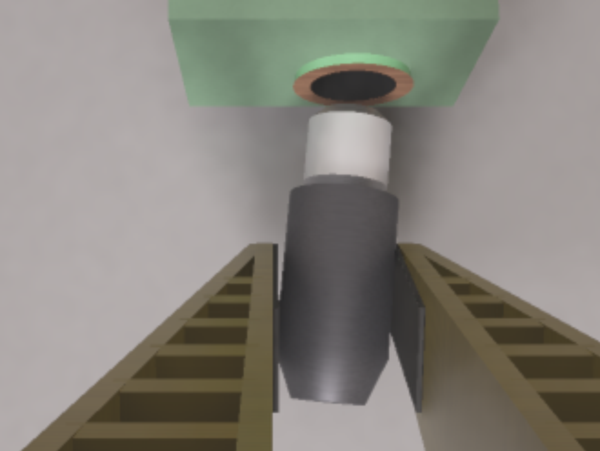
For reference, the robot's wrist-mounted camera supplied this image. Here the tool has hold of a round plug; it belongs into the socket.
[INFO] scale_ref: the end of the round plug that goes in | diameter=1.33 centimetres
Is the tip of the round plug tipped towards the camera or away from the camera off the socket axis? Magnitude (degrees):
1° towards
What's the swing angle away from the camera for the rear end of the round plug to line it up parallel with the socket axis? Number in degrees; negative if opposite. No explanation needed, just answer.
-1
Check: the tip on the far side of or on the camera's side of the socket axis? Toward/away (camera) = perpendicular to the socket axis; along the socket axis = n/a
Far side
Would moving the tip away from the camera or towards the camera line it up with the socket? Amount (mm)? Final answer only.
2.0 mm towards
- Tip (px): (351, 113)
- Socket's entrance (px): (353, 86)
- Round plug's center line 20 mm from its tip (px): (341, 234)
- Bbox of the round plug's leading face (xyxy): [322, 103, 379, 122]
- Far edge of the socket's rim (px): (353, 101)
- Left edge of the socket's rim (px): (309, 87)
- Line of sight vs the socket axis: 69°
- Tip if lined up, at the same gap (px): (353, 108)
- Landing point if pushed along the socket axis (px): (350, 90)
